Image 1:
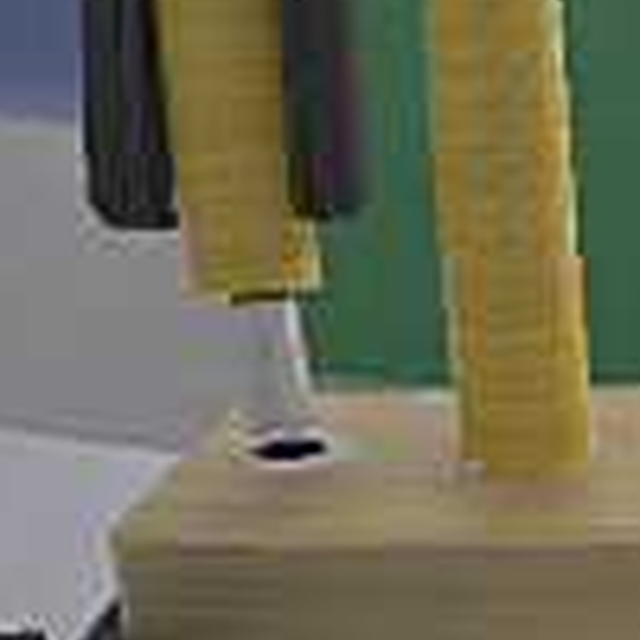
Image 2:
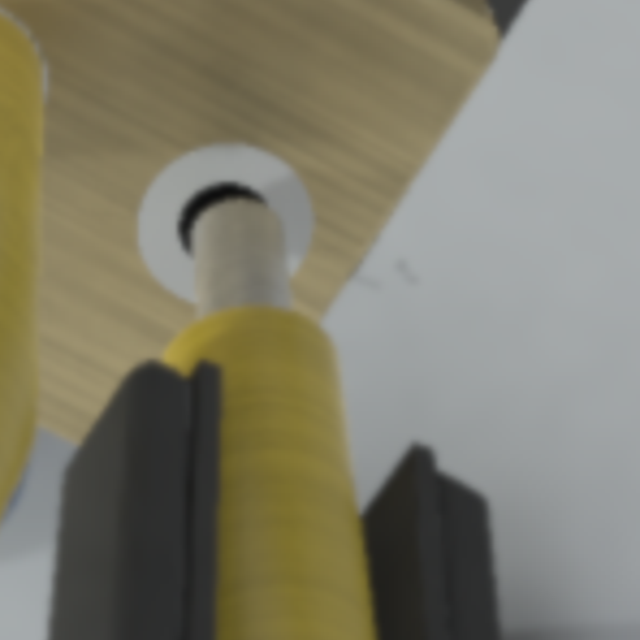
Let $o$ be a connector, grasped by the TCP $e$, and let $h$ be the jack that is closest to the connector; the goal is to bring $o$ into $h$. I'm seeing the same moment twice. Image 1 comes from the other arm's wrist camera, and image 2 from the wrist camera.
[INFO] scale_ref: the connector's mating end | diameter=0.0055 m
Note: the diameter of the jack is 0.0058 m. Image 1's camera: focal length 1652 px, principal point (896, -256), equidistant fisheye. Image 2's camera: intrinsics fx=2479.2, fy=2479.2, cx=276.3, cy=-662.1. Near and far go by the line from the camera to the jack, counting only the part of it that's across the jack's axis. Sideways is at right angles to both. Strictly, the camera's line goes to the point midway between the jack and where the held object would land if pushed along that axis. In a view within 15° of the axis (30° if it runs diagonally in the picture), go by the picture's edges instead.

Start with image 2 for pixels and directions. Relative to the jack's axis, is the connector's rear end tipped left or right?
left
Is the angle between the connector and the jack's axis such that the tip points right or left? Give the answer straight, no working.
right
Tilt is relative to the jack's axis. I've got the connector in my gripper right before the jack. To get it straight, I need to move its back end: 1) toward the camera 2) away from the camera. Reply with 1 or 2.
1
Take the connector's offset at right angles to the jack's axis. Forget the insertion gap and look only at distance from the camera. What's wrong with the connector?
Too close to the camera.
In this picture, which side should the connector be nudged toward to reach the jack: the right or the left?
It should be nudged toward the left.
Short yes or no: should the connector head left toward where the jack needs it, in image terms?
Yes
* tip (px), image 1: (283, 434)
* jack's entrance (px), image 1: (289, 449)
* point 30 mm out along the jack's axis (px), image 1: (252, 64)
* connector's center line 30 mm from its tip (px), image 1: (223, 52)
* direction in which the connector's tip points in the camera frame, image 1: [0.21, 0.93, -0.30]
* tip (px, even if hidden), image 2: (237, 224)
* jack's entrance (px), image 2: (225, 225)
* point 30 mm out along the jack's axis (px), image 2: (264, 551)
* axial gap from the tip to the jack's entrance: 1.6 mm
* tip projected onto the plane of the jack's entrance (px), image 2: (235, 210)
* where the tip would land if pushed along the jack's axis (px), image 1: (286, 454)
